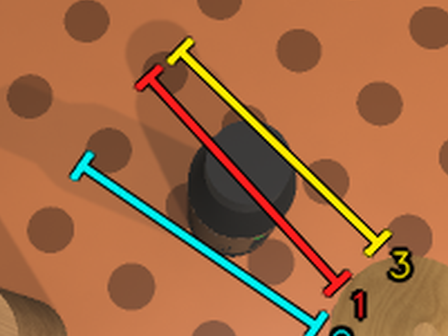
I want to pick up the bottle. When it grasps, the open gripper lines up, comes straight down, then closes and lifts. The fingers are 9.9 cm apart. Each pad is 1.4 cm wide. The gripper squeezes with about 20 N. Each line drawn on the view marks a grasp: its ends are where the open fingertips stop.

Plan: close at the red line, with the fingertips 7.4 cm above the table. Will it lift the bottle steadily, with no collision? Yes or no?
Yes
